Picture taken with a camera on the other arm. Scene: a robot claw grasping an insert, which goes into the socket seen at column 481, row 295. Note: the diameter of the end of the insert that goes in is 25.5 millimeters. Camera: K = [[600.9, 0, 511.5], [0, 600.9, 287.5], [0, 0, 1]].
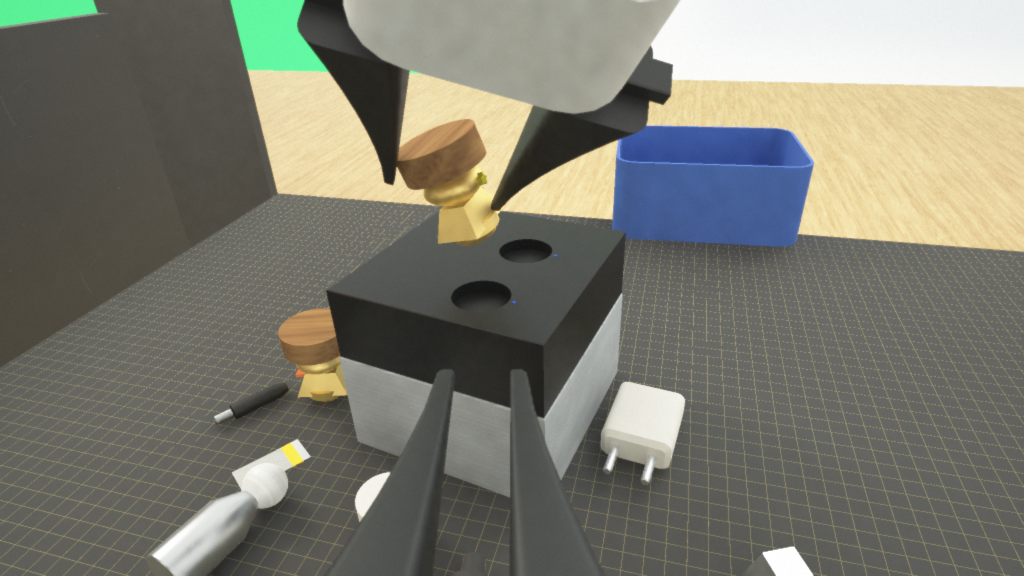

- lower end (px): (477, 235)
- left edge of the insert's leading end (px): (459, 242)
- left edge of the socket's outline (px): (451, 297)
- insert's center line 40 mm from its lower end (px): (442, 159)
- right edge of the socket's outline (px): (511, 293)
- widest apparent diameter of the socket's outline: 60 px
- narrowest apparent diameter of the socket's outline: 31 px
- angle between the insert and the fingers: 53°
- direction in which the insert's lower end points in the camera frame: [0.36, 0.80, 0.49]
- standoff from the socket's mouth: 20.5 mm
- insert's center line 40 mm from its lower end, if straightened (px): (471, 152)
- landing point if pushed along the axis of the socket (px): (479, 272)
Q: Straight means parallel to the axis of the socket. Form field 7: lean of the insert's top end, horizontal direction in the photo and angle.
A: Left, 19°
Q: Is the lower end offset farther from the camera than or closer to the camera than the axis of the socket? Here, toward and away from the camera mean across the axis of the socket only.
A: farther
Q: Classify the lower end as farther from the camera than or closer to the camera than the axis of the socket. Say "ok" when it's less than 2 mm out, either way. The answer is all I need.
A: farther
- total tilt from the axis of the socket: 19°
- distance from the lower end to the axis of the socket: 21.6 mm
